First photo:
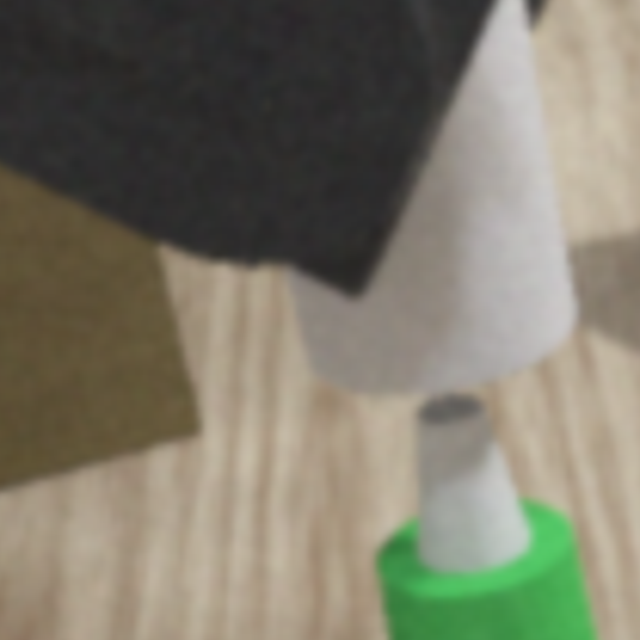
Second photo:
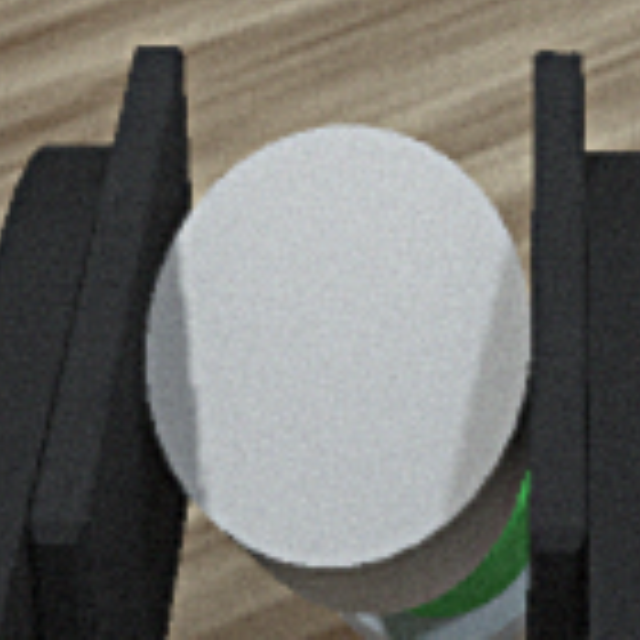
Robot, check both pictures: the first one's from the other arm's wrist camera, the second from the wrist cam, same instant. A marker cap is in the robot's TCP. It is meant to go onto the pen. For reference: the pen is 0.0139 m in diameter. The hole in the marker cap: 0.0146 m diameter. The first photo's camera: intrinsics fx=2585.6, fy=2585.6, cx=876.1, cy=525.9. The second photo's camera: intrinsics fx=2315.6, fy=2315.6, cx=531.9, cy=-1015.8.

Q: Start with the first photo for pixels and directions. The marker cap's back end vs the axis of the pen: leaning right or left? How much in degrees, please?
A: Left, 0.8°

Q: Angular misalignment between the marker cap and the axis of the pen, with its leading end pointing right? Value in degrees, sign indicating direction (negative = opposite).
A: 0.8

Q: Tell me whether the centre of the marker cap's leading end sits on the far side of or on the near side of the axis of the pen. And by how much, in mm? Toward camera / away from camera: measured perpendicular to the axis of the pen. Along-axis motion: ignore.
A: Far side, 2 mm
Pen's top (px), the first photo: (448, 408)
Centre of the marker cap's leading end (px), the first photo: (442, 335)
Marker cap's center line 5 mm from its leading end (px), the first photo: (427, 261)
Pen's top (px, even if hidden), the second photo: (411, 431)
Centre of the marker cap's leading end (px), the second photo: (375, 425)
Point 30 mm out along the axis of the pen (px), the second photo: (362, 341)
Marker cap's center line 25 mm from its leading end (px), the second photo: (345, 351)
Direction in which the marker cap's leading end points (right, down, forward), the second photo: [0.00, 0.62, 0.78]
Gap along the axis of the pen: 4 mm
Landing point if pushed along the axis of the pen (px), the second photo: (382, 435)
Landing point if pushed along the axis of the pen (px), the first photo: (453, 396)
